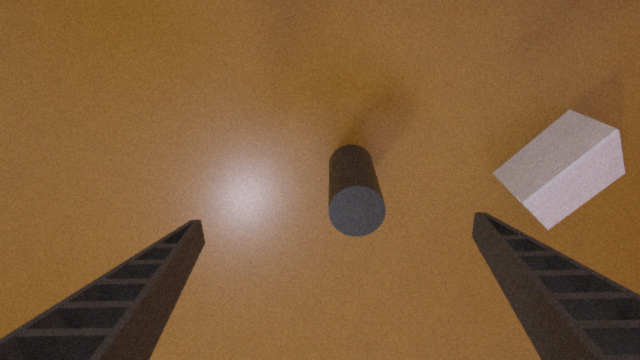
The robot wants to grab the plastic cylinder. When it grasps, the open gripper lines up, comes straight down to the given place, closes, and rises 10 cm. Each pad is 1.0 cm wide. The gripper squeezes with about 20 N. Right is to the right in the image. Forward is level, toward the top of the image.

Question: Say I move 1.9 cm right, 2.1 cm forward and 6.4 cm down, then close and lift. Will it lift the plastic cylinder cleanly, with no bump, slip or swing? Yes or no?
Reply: No
